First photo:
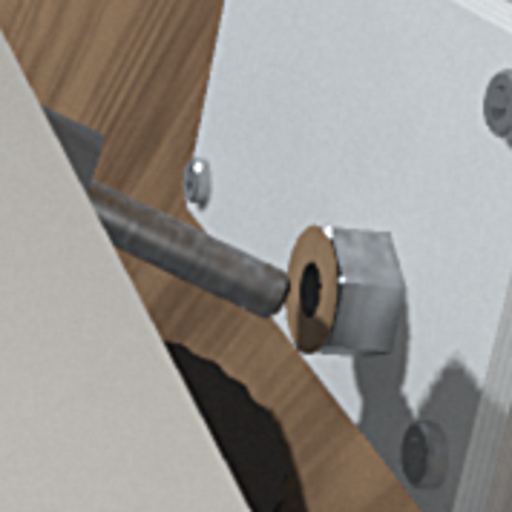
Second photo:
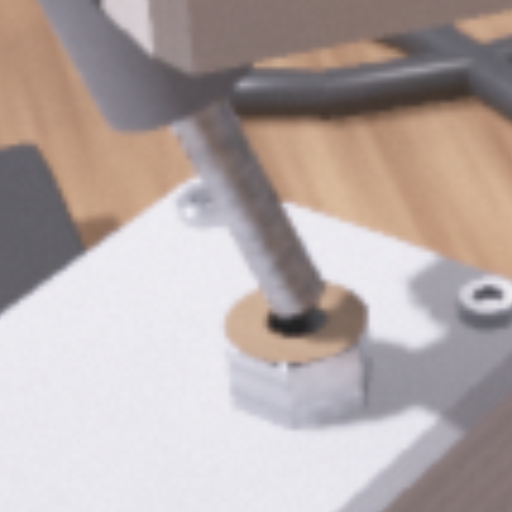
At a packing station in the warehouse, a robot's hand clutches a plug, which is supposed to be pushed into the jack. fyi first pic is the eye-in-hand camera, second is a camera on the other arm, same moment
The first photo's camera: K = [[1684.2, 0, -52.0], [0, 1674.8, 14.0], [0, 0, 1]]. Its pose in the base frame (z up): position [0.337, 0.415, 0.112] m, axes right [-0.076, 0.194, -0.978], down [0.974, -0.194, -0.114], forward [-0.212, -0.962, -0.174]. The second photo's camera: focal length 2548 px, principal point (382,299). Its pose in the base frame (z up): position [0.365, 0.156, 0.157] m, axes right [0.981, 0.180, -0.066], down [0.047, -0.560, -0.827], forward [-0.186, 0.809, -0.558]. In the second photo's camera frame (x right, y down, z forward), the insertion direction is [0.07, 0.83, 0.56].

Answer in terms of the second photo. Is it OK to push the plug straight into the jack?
Not yet. Tilt the plug's tail end 20 degrees right and 3 degrees toward the camera, pivoting on its leading end. Move the plug 0.5 mm left and 1.1 mm away from the camera. Then guide it straight in.
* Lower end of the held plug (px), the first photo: (281,298)
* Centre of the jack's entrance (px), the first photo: (310,289)
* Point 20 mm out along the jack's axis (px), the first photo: (57,266)
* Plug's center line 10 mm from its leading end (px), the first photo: (164,242)
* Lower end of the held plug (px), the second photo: (302,303)
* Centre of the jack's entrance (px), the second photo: (296,320)
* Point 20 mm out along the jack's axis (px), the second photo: (269,56)
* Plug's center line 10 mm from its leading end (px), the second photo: (237,183)
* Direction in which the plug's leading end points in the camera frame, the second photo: [0.41, 0.77, 0.49]
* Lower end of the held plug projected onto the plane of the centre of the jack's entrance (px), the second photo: (305,328)
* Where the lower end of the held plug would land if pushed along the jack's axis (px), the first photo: (305,300)

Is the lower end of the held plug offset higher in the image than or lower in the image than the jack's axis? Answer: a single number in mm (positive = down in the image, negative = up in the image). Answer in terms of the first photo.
0.9
